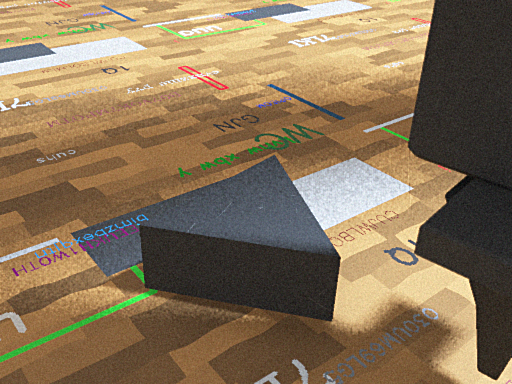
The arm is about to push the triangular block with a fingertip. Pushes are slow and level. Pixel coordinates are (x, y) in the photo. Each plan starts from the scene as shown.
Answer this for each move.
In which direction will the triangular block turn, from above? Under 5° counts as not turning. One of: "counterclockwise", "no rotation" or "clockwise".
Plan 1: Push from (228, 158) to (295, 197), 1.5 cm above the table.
clockwise
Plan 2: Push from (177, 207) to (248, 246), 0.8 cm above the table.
no rotation
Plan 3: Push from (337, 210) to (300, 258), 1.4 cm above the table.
clockwise
